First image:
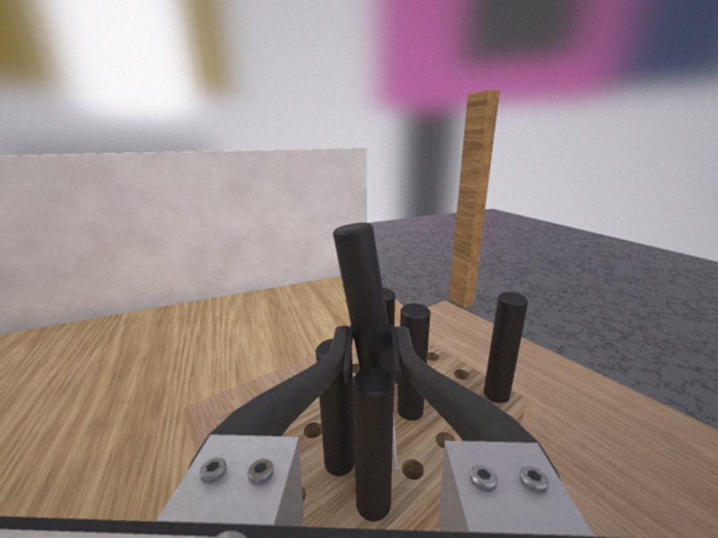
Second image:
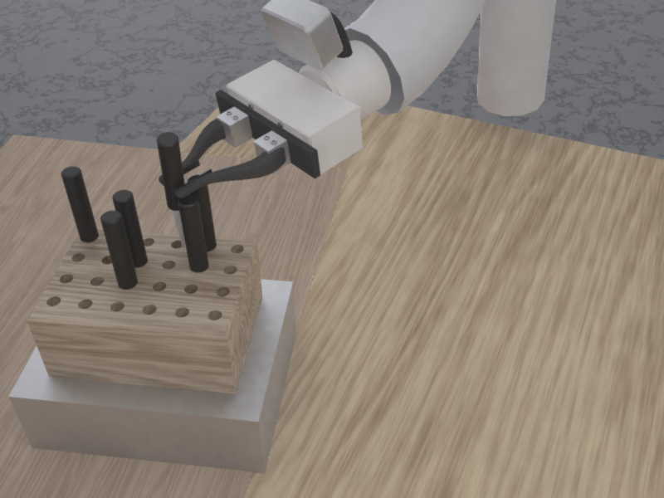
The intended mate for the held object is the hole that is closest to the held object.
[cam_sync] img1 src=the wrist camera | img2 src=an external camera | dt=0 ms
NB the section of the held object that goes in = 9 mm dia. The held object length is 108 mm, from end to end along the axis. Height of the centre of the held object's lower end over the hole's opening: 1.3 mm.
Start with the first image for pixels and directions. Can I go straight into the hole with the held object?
Not yet. Swing the held object's upper end 9° right, pivoting on its bottom. Move the held object 7.4 mm right and 1.7 mm away from the camera. Then push it straight in.
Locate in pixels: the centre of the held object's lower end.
[395, 468]
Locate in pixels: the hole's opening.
[412, 469]
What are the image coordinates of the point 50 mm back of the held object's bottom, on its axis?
[378, 371]
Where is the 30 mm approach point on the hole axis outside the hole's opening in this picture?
[416, 416]
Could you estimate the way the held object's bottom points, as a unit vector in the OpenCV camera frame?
[0.17, 0.94, 0.30]
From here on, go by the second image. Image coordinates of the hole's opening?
[177, 244]
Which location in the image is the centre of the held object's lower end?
[183, 247]
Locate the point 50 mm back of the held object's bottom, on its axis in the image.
[176, 200]
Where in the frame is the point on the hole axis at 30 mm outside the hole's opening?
[171, 212]
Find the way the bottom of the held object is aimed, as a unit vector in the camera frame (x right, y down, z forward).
[-0.05, 0.64, 0.76]
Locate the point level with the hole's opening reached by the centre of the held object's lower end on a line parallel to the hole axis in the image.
[183, 248]
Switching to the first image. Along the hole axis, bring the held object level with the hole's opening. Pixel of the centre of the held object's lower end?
[395, 470]
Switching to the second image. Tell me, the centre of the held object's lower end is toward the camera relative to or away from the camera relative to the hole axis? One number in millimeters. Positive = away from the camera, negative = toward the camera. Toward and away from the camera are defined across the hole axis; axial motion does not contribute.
-6.4
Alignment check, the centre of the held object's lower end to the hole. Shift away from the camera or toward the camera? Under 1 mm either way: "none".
Away
